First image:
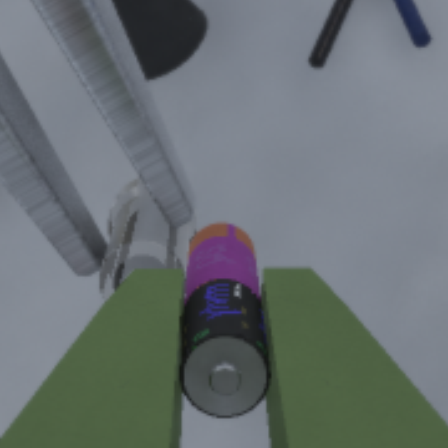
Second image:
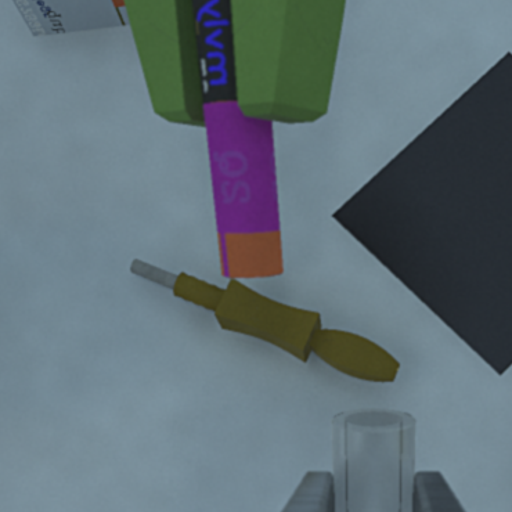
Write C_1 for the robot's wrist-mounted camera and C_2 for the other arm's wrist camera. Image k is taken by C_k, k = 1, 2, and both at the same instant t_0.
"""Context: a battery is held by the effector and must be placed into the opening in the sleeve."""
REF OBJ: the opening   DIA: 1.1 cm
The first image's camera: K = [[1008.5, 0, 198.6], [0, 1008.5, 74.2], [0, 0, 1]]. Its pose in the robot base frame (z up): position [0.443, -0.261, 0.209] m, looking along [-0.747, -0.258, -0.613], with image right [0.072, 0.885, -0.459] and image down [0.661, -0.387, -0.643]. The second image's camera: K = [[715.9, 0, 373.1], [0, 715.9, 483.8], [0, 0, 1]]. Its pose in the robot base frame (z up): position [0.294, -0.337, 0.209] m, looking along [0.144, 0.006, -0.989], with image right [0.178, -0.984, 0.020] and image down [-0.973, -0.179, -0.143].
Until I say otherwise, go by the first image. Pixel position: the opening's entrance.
(142, 282)
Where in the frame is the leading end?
(221, 254)
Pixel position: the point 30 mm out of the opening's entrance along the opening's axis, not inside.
(129, 357)
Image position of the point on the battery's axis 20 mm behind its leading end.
(222, 300)
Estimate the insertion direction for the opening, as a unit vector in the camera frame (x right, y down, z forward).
[0.01, -0.19, 0.98]
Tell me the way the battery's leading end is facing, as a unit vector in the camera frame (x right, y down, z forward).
[0.01, -0.14, 0.99]
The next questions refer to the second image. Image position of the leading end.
(252, 275)
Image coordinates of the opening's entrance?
(373, 418)
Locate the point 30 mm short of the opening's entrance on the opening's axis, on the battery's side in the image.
(373, 256)
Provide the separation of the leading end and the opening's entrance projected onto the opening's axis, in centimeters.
2.72
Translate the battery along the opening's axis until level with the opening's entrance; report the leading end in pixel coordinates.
(261, 428)
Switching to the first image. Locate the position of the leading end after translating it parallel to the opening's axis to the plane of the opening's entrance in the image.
(220, 199)
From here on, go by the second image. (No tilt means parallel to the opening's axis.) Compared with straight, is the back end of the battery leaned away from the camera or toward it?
Toward the camera
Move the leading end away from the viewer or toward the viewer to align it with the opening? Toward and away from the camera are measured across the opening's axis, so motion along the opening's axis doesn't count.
Away
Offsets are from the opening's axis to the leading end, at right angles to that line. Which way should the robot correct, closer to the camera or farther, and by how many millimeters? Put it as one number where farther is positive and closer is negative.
+5.2 mm
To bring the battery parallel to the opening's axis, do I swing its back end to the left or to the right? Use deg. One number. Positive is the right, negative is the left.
1.8
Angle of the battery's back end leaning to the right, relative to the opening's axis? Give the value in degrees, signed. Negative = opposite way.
-1.8
